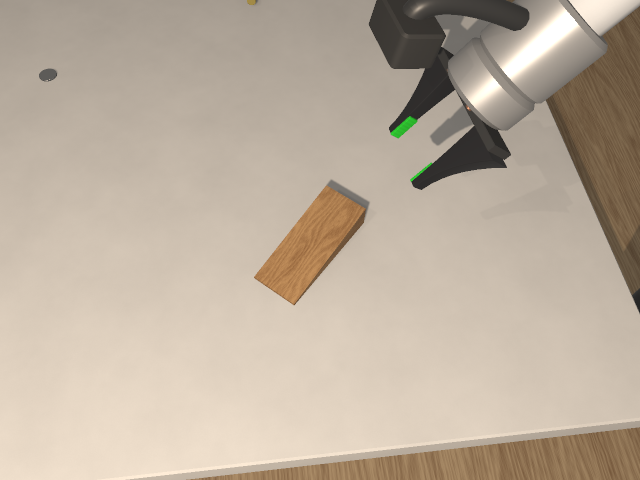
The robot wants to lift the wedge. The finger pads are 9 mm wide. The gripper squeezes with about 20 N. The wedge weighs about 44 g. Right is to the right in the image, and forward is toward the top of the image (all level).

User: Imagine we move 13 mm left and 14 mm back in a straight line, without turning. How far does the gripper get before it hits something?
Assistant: All the way
